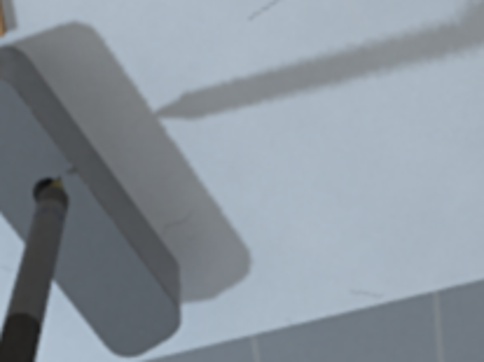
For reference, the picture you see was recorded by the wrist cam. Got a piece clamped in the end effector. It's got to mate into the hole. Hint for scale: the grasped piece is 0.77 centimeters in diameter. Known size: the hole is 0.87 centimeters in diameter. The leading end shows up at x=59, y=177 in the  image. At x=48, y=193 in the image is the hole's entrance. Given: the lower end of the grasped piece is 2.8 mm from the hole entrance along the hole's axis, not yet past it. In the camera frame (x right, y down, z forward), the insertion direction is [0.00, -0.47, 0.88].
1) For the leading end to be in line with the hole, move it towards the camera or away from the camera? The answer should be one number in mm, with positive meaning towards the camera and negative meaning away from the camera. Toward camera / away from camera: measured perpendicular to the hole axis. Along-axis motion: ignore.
-6
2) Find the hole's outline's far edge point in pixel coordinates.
x=45, y=208
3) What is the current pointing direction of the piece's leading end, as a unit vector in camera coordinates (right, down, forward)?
[0.00, -0.47, 0.88]
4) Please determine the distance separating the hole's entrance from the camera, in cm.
30.6 cm
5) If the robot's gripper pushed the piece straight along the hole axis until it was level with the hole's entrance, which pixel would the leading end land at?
x=60, y=173
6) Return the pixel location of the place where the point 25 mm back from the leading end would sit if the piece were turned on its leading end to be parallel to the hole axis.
x=50, y=211
